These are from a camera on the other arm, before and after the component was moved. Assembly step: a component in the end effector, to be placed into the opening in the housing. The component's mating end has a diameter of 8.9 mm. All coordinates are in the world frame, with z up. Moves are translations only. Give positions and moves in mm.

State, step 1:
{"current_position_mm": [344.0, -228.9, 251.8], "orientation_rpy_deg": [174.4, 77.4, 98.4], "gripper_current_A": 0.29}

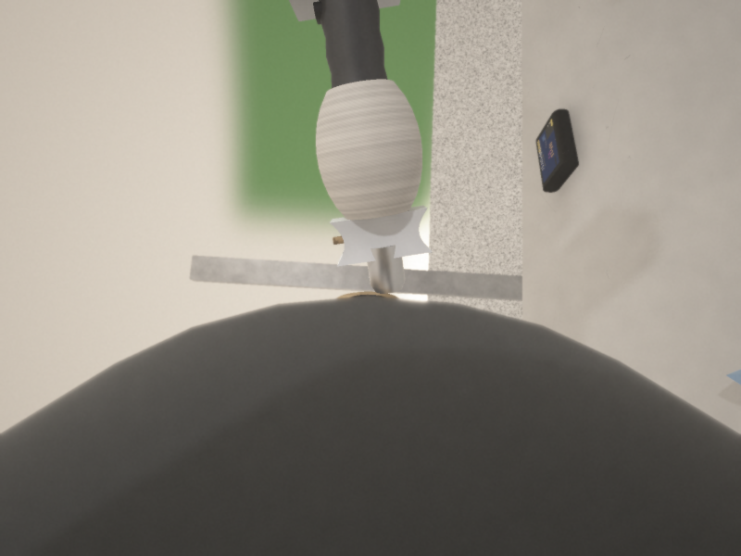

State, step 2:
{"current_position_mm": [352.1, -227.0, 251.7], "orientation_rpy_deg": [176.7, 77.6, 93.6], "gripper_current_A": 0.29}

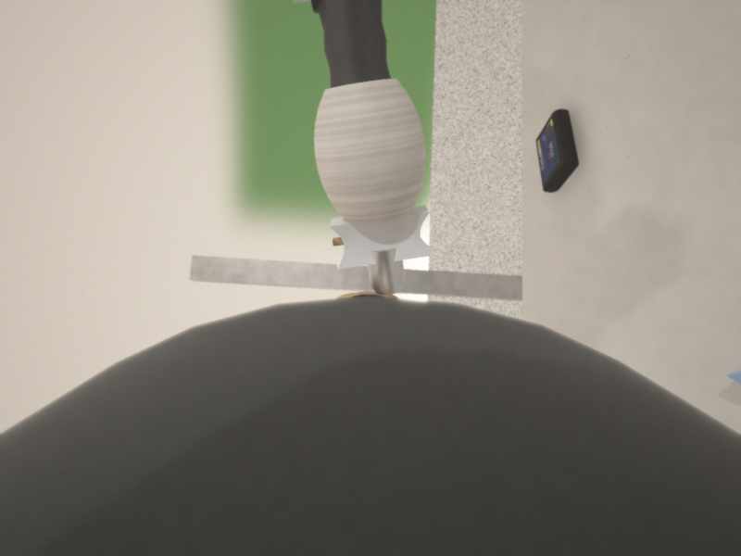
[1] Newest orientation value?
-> [176.7, 77.6, 93.6]
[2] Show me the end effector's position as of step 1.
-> [344.0, -228.9, 251.8]
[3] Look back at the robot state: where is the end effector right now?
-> [352.1, -227.0, 251.7]
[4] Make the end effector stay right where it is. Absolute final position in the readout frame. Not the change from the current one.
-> [352.1, -227.0, 251.7]
